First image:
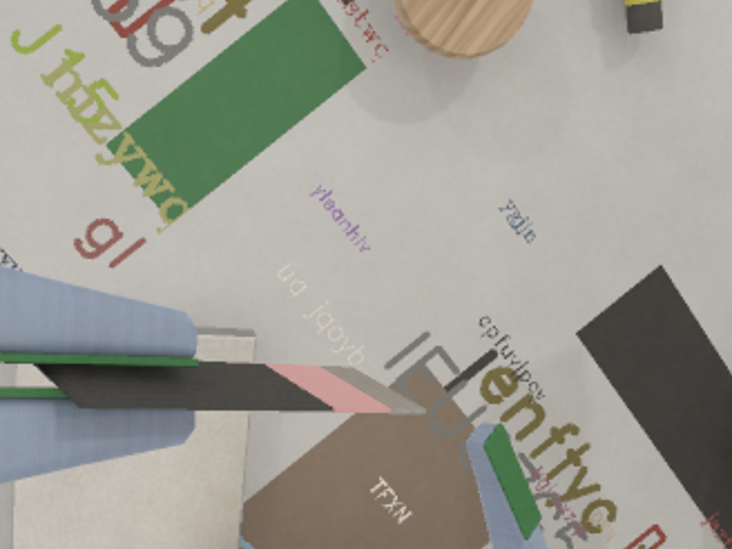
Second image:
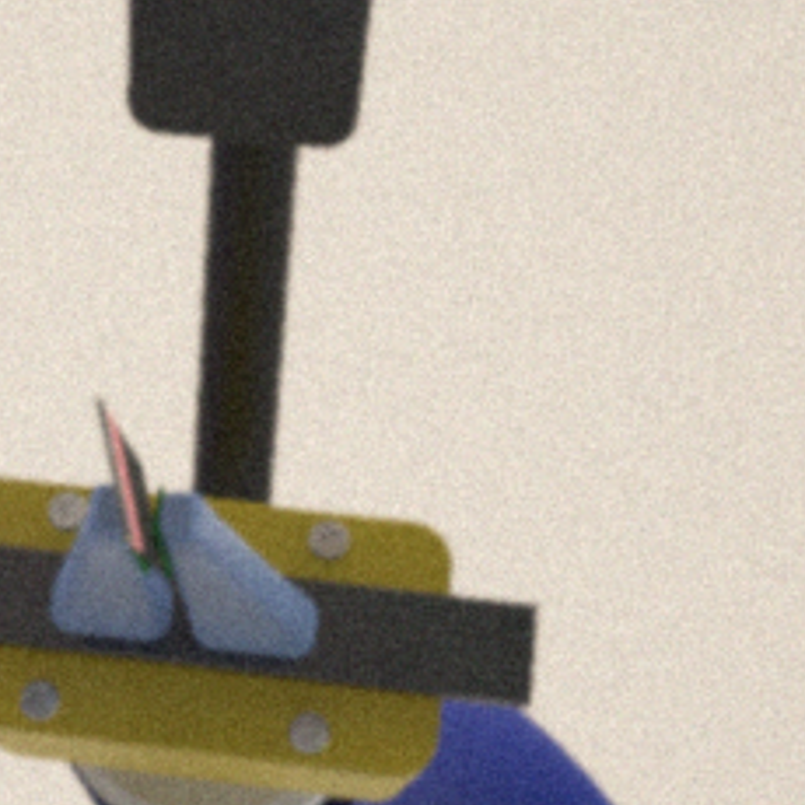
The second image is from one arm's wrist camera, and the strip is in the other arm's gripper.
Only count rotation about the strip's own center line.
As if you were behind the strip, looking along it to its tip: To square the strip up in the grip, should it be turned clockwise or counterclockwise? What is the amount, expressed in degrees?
19° counterclockwise
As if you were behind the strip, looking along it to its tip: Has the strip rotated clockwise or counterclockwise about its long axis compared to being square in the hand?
Clockwise
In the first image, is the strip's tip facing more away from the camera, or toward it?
Away
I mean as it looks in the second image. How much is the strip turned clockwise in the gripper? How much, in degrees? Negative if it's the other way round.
-19
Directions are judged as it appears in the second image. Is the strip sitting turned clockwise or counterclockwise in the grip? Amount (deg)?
19° counterclockwise
